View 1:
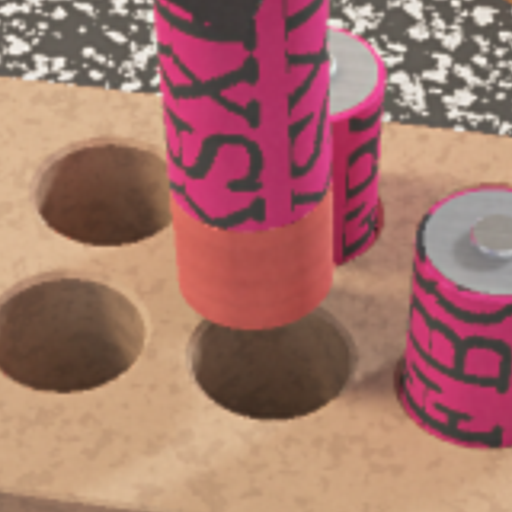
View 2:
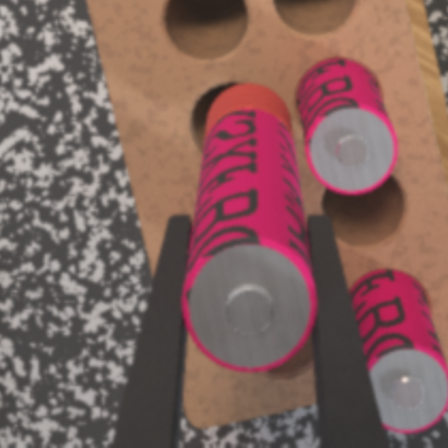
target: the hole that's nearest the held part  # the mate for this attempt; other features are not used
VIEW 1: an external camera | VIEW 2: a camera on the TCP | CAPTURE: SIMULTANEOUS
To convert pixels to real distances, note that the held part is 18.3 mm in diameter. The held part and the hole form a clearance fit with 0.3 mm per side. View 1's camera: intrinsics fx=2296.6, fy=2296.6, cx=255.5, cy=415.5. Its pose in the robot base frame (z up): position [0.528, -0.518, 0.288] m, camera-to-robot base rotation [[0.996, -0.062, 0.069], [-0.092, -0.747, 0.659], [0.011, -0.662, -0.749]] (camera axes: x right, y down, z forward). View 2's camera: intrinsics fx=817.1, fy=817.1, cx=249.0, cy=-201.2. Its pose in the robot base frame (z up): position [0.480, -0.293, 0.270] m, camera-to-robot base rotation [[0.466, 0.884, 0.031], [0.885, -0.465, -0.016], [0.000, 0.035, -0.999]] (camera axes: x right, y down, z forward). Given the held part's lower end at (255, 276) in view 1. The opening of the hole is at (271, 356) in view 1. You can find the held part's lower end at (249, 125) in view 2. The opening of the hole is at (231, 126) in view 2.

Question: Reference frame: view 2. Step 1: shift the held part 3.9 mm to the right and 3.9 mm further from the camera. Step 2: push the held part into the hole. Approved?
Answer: No. That move goes the wrong way. Swing the held part's tail end 3 deg further from the camera, pivoting on its tip. Shift the held part 3.9 mm to the left and 3.9 mm further from the camera. Then push it straight in.
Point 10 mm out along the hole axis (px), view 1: (272, 297)
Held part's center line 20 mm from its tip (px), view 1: (248, 146)
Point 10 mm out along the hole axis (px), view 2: (230, 146)
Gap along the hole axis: 8.2 mm
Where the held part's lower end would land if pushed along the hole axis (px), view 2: (249, 109)
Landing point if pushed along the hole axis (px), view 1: (255, 325)
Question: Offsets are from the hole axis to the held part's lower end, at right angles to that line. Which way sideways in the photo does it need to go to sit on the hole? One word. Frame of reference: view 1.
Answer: right
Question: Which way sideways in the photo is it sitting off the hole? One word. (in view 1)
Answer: left
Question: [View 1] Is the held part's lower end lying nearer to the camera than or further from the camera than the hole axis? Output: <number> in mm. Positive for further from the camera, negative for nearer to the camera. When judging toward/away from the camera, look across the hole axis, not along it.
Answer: 5.1
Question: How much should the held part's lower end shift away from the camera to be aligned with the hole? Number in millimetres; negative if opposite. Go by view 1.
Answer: -5.1
